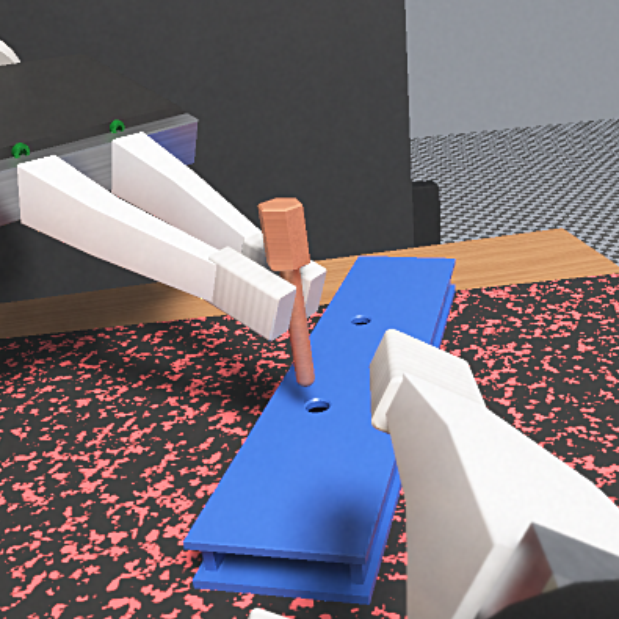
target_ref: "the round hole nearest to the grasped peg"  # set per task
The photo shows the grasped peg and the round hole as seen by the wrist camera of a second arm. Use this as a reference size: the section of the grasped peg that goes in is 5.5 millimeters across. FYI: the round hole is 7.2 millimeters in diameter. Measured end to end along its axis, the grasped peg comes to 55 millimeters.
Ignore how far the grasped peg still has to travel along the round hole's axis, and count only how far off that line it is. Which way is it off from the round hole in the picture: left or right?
Left
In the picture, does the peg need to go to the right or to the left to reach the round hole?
It needs to go to the right.
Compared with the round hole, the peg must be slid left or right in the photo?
Right
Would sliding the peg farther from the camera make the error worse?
No
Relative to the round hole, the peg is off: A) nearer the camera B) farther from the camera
A
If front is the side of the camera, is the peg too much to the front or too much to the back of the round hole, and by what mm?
Too much to the front, 1.4 mm.
